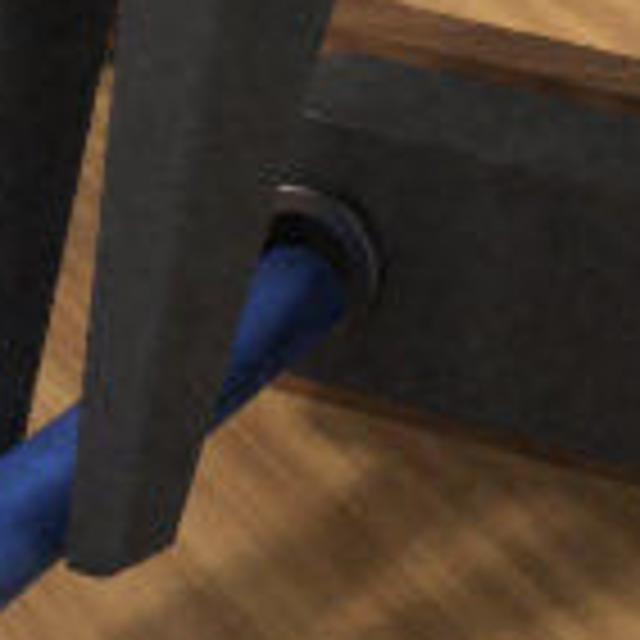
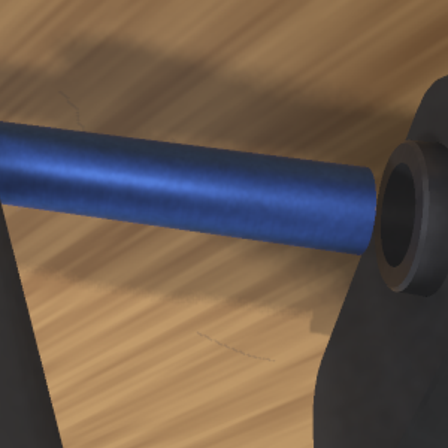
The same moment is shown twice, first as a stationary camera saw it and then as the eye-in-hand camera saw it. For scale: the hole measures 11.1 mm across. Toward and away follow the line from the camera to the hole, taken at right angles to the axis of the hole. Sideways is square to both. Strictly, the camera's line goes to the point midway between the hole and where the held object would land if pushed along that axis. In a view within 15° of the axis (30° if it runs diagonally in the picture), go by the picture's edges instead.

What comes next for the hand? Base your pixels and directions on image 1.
Shift the held workpiece 2.2 mm toward the top of the picture. Then guide it straight in.
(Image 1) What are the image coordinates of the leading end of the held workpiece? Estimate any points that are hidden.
[299, 293]
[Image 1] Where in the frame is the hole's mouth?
[298, 265]
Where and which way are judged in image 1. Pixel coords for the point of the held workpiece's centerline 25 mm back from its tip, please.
[178, 390]
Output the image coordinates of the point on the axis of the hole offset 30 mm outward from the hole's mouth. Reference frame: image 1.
[152, 380]
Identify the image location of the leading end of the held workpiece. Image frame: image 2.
[362, 210]
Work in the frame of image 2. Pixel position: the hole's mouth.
[397, 214]
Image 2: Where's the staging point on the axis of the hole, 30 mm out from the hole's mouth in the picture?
[112, 176]
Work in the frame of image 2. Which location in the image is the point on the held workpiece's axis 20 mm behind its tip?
[175, 185]
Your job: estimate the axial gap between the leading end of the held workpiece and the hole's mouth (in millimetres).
2.9
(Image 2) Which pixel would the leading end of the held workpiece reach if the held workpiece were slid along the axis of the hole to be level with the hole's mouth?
[390, 214]
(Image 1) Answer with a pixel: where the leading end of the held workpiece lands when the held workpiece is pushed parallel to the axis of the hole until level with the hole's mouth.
[312, 283]
